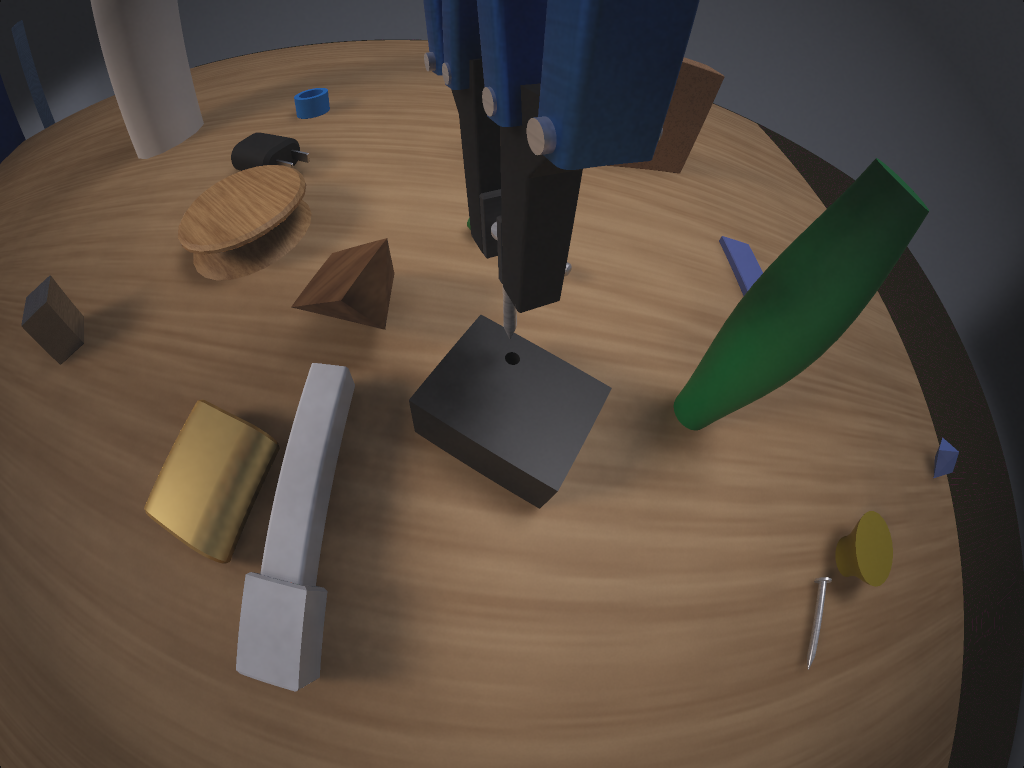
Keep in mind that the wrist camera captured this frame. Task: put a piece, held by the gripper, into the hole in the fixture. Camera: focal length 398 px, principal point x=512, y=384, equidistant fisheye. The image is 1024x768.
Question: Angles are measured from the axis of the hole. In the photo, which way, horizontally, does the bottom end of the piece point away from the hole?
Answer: Right
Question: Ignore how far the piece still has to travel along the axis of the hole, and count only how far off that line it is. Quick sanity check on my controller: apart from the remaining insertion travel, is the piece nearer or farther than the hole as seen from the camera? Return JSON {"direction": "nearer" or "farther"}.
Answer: {"direction": "farther"}
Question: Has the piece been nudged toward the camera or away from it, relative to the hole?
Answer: Away from it
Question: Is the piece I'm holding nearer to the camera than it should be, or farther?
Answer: It's farther than it should be.
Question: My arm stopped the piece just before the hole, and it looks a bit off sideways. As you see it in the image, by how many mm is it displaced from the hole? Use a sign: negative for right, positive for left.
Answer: +2.1 mm
